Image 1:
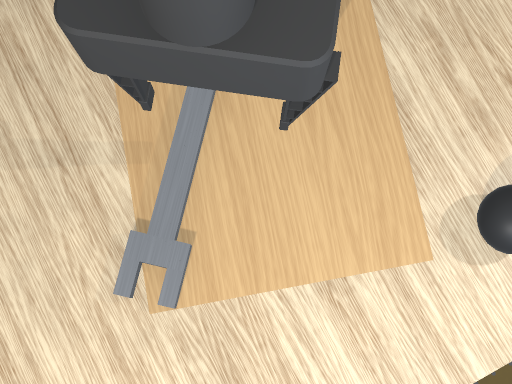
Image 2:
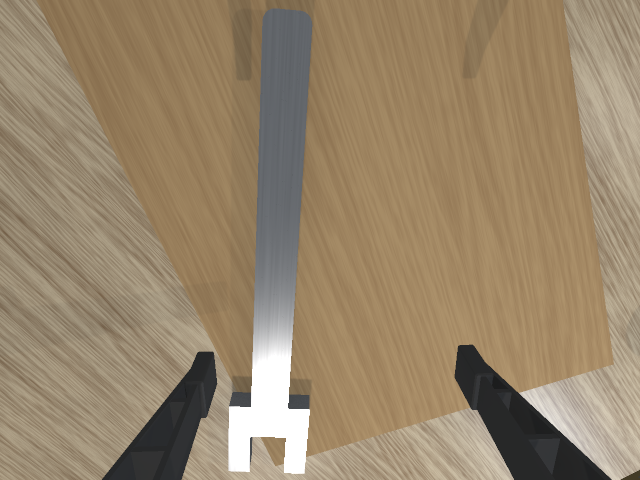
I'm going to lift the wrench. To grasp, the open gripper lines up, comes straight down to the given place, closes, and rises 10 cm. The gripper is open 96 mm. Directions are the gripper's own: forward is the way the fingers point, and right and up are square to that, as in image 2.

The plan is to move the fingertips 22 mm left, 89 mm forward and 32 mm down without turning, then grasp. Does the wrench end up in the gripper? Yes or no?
Yes

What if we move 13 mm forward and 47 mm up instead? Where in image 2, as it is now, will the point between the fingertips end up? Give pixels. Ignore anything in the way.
(334, 242)

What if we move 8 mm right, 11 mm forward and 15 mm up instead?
(353, 318)
